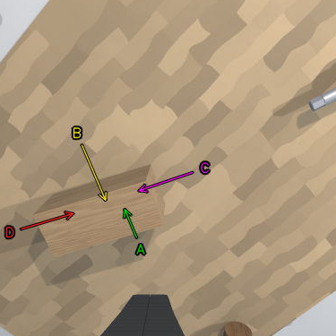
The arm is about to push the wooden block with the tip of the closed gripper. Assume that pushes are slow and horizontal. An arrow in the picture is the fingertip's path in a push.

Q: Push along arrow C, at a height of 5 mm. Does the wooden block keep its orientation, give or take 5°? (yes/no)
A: yes
